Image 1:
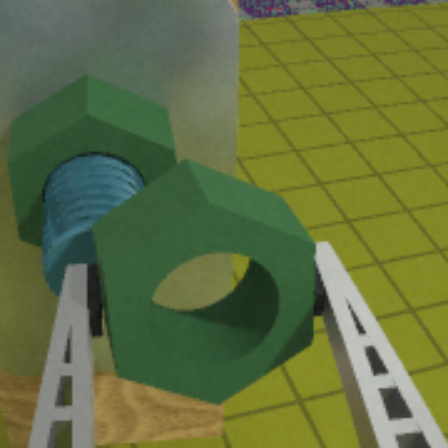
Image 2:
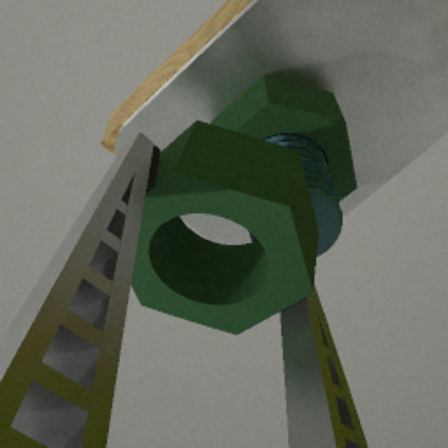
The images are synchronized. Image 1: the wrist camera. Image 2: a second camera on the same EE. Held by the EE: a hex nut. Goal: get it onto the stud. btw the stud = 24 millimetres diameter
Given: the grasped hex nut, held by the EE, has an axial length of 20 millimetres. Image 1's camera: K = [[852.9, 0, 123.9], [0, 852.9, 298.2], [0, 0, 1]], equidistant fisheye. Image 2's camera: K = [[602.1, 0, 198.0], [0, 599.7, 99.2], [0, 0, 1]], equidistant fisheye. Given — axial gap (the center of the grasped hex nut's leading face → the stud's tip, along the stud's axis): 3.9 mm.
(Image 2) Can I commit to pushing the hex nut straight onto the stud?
No. Swing the hex nut's tail end 11° to the right, pivoting on its leading end. Shift the hex nut 15.7 mm to the right and 12.2 mm away from the viewer. Then slide it straight on.
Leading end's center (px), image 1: x=191, y=258
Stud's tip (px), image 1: x=97, y=271
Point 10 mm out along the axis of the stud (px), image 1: x=99, y=303
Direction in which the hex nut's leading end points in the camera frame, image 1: [-0.14, -0.52, 0.84]
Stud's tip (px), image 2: x=296, y=228
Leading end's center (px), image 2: x=226, y=203
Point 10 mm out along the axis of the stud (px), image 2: x=300, y=254
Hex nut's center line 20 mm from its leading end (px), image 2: x=208, y=261
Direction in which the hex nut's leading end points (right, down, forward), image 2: [0.22, -0.44, 0.87]
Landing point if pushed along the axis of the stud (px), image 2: x=226, y=194
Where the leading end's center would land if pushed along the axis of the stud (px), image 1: x=189, y=246

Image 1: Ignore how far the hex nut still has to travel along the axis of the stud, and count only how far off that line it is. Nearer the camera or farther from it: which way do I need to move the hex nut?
Farther from it.

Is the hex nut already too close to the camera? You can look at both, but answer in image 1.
Yes
